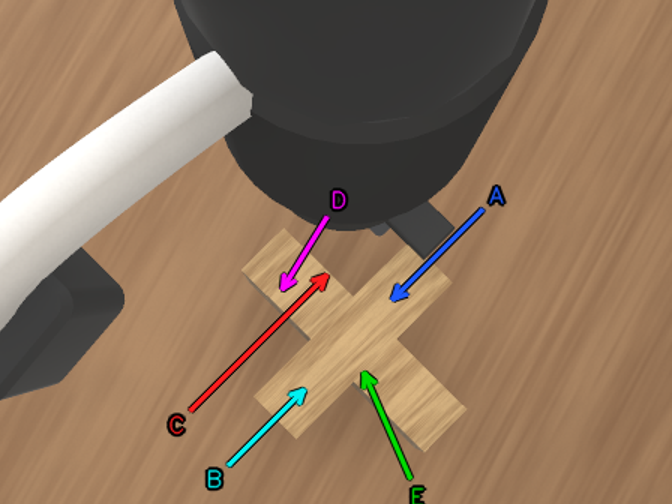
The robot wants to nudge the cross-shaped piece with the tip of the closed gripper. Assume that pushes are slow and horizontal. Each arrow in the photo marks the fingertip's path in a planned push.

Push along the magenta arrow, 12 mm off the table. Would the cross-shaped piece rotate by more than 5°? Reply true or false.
true
